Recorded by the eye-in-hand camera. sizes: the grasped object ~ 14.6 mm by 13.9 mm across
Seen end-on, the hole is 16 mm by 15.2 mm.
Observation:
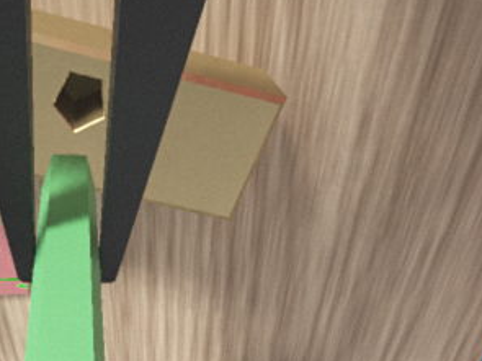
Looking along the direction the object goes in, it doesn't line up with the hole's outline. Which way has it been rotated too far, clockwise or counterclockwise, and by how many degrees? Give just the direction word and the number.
counterclockwise 12
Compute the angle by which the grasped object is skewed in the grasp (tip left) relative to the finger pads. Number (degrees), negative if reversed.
0
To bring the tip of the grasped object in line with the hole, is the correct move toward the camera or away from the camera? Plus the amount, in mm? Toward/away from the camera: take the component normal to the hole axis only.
Toward, 8 mm
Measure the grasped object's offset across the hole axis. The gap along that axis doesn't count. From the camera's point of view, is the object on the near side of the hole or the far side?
The far side.
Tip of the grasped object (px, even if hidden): [68, 178]
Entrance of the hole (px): [80, 101]
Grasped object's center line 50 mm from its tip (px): [66, 276]
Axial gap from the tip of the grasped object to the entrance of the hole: 37 mm
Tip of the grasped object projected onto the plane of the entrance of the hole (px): [69, 130]
